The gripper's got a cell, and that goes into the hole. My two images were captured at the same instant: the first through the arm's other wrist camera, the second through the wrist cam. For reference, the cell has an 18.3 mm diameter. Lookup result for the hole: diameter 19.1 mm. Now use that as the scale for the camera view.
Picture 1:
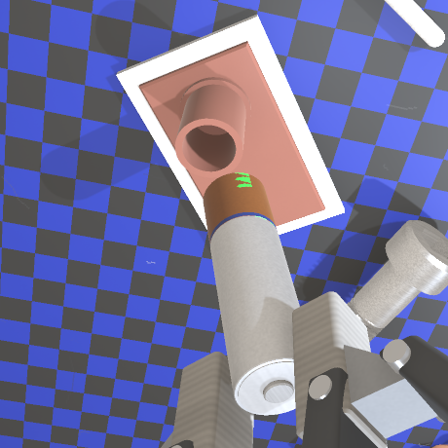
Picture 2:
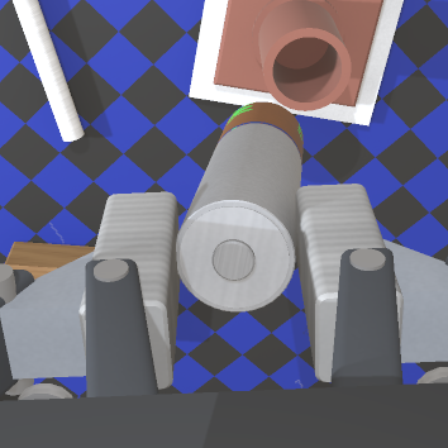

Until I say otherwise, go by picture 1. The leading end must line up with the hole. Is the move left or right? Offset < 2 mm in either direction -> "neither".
left

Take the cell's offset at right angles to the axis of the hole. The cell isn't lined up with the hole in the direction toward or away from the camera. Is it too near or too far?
Too near

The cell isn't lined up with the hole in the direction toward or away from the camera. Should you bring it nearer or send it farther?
Farther

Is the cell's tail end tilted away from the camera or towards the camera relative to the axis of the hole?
away

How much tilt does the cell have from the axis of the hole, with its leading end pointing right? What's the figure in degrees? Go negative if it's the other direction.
-11

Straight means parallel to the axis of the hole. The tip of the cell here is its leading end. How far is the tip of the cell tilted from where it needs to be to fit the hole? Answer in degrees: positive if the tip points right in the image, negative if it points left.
-11°
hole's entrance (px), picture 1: (209,148)
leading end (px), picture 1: (234,197)
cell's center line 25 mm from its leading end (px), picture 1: (247,256)
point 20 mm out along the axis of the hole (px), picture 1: (203,179)
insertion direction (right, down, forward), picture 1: [0.00, -0.49, 0.87]
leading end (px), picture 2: (262,140)
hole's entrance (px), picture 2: (307,70)
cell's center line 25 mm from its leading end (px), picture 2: (254,175)
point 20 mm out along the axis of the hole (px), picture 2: (315,97)
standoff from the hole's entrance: 44 mm
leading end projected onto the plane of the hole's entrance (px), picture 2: (254,74)
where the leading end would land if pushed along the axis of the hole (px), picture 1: (241,127)
